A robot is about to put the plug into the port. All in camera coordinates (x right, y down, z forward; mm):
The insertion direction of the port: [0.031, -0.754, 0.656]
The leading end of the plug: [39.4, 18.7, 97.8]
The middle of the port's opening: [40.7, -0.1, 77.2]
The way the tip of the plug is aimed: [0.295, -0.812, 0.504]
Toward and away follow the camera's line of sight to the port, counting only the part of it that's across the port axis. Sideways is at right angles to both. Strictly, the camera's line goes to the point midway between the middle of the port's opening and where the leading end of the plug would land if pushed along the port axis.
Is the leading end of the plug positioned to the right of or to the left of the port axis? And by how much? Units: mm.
Left, 14 mm
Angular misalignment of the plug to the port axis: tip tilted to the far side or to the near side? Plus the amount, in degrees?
Near side, 1°
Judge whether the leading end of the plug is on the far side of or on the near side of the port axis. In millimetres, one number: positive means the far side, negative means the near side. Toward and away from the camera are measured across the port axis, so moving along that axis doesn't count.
24
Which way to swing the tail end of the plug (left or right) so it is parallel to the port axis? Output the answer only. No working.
Right
